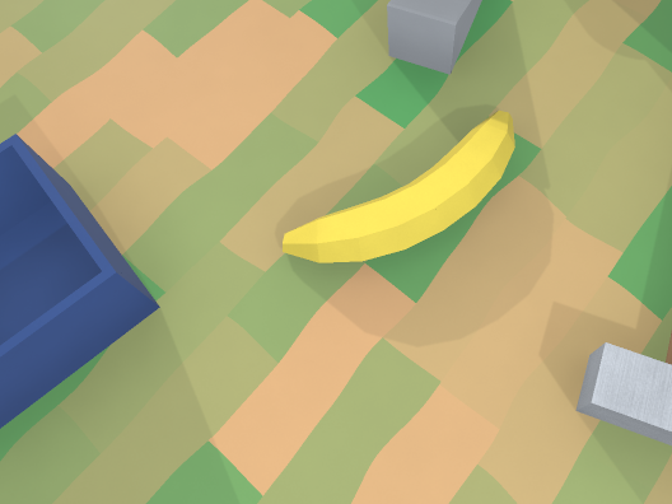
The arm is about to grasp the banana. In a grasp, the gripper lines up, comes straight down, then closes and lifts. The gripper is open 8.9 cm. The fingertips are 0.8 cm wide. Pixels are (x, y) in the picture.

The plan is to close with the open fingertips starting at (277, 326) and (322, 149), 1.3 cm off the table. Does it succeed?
No
